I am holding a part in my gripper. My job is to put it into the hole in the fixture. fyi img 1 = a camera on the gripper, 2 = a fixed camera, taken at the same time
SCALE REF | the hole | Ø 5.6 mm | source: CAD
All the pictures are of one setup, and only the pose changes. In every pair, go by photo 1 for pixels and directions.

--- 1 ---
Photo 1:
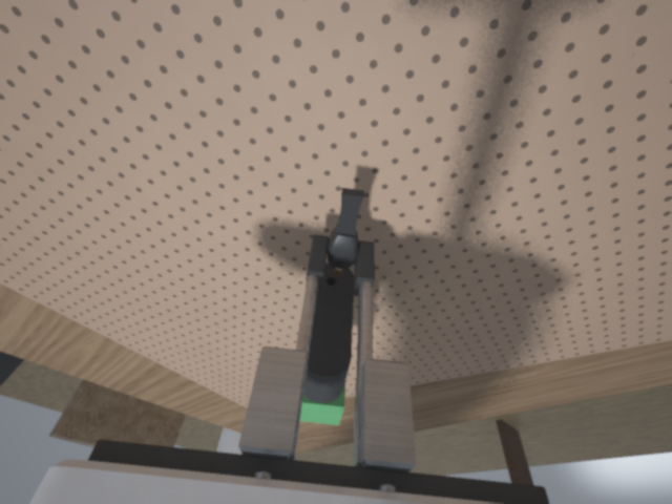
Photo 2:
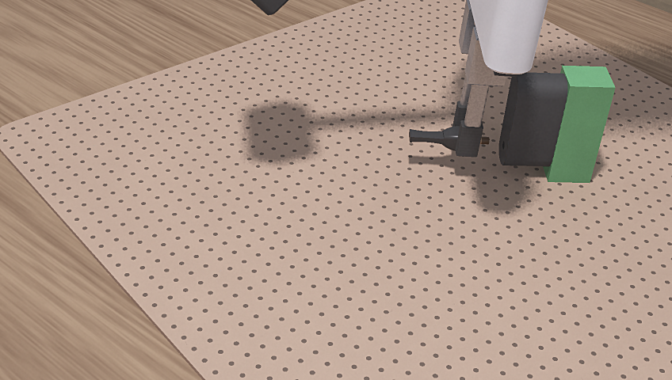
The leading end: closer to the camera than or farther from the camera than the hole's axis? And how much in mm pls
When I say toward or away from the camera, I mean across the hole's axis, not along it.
1 mm closer

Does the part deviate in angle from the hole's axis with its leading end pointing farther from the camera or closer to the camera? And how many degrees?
2° farther

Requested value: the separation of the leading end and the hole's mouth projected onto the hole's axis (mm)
10

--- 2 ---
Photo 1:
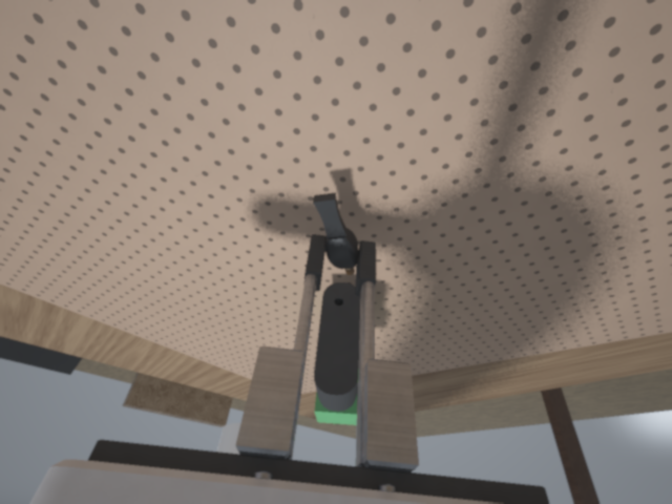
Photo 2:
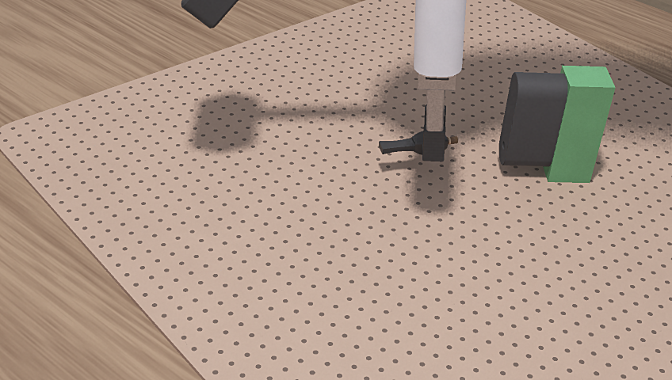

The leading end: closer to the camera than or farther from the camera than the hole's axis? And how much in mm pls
1 mm farther

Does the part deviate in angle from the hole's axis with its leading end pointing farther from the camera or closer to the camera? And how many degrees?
1° closer

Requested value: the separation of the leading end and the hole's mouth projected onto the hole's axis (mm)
30

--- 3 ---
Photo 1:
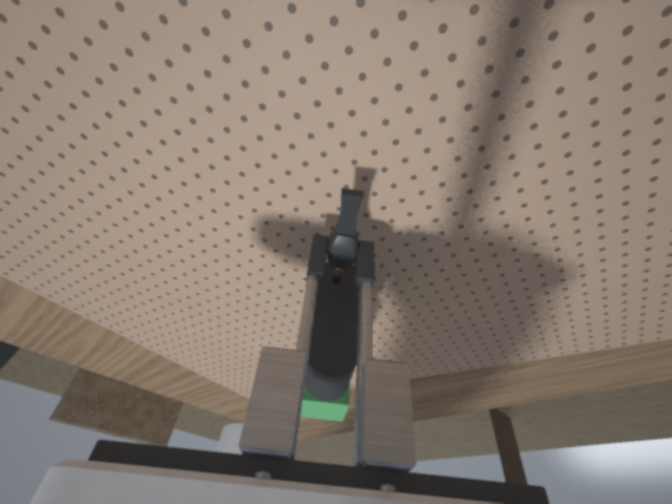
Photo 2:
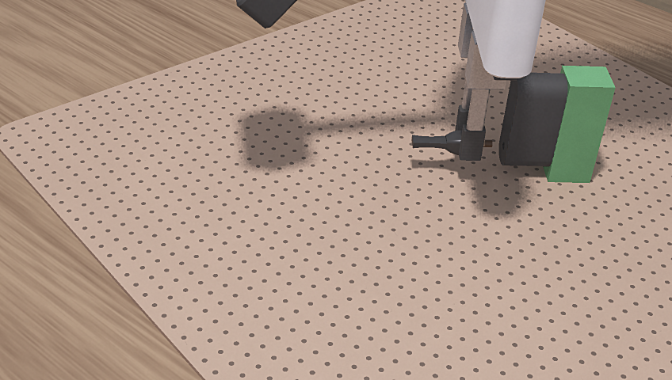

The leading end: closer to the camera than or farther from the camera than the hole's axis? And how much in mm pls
1 mm closer

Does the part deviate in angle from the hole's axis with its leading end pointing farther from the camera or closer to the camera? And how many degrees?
0°

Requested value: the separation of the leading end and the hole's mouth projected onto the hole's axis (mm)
8

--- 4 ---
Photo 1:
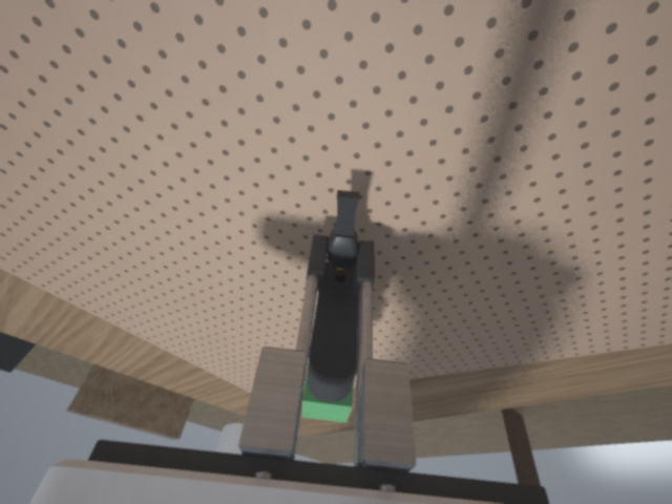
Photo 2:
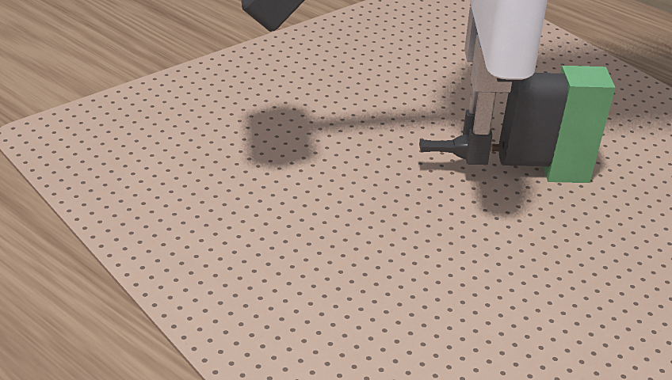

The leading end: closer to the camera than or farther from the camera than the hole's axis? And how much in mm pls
2 mm farther

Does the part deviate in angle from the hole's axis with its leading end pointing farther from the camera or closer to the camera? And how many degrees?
1° farther

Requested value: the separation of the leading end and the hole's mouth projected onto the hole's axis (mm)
3

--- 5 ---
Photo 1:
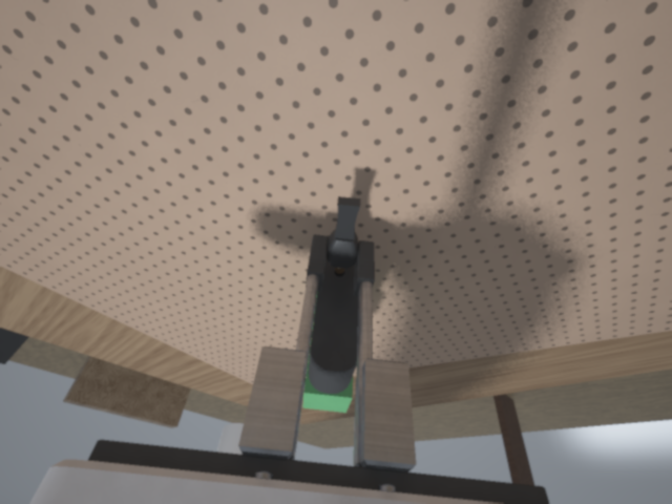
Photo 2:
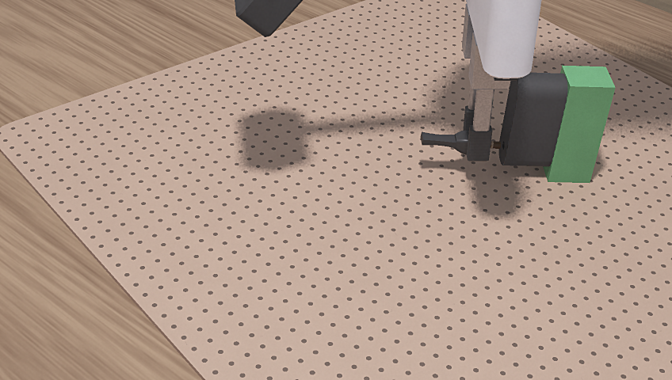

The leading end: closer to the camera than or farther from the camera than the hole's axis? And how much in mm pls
0 mm

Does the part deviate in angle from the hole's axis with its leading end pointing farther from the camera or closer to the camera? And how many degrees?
5° farther

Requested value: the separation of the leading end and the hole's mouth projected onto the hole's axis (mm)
2

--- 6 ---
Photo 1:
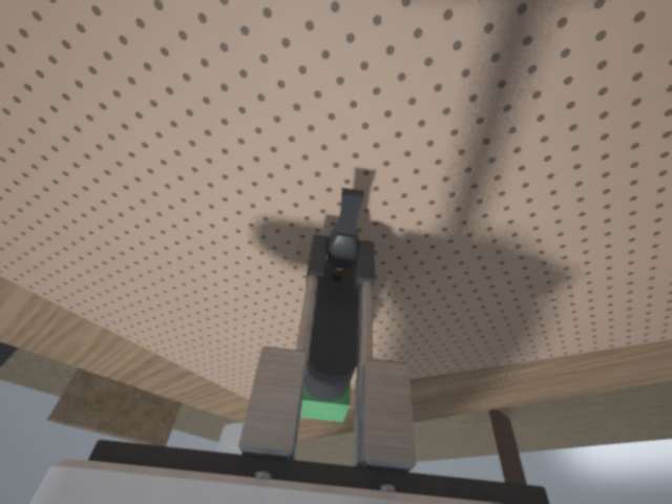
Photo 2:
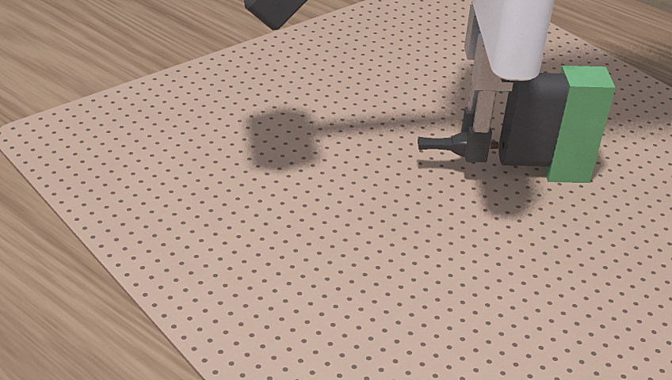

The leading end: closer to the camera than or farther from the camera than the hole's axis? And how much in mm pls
0 mm

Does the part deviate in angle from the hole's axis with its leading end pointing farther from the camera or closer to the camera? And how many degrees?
0°

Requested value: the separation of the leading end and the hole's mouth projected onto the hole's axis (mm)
4
